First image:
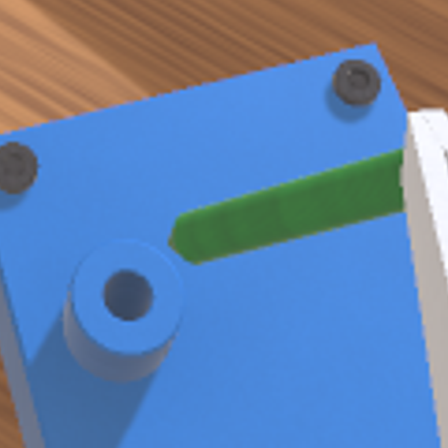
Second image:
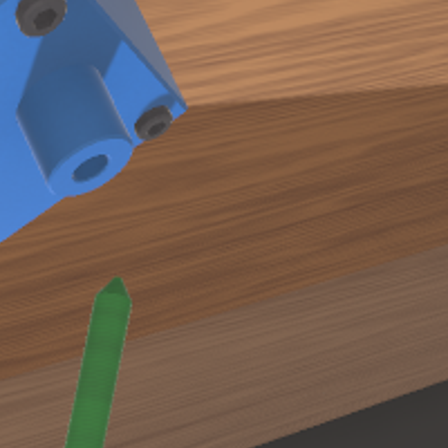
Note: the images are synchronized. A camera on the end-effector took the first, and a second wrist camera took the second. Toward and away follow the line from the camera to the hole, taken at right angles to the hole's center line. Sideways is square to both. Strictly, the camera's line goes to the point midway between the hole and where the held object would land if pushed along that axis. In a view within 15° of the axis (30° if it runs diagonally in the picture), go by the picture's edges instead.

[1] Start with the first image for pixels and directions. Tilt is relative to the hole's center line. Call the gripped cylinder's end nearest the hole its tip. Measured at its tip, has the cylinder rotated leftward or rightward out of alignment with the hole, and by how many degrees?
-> Leftward, 33°
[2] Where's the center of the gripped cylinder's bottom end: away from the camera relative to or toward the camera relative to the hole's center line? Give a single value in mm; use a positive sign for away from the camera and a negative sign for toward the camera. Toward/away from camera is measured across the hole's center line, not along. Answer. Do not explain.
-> 2
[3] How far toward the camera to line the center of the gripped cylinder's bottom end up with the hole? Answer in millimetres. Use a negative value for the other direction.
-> 2
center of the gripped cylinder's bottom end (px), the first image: (171, 243)
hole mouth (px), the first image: (127, 295)
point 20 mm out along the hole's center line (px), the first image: (146, 242)
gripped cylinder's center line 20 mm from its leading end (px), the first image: (305, 206)
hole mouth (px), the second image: (91, 168)
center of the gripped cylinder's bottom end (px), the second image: (117, 278)
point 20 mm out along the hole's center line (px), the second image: (146, 286)
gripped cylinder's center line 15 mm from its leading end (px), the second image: (98, 376)
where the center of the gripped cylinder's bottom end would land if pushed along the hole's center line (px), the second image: (73, 182)
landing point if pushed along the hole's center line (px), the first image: (154, 287)
